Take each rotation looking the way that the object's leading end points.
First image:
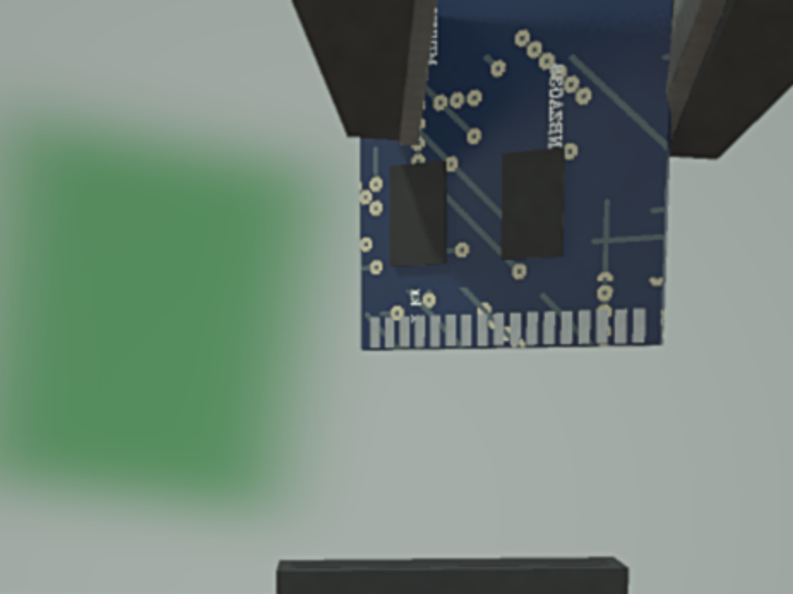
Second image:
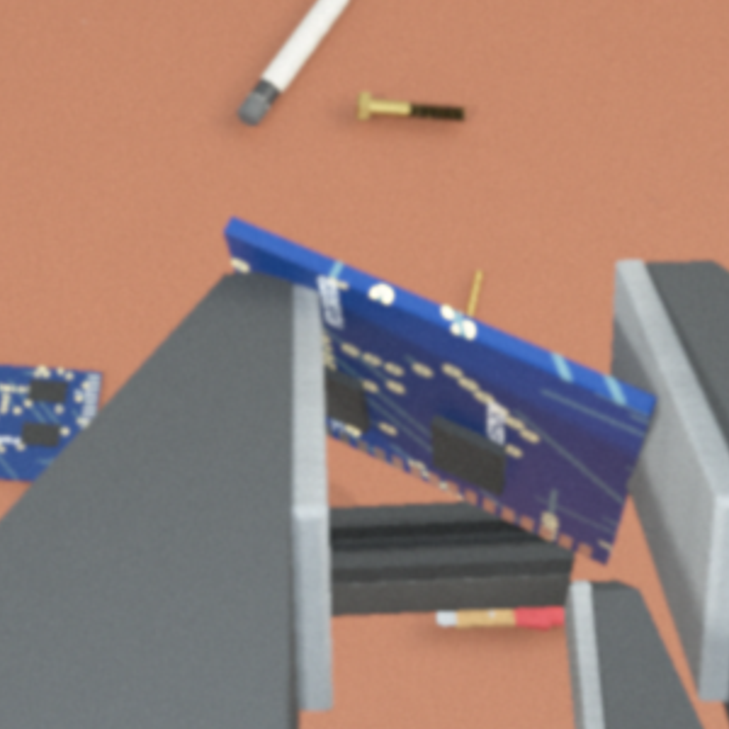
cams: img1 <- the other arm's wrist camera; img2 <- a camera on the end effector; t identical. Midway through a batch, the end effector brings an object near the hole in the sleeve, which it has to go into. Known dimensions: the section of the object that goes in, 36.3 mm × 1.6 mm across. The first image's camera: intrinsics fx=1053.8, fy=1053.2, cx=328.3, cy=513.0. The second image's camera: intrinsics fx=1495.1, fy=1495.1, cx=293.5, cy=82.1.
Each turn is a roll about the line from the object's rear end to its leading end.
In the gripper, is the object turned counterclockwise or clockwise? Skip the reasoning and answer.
Clockwise
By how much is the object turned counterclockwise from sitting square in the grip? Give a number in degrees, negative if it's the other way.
-28.5
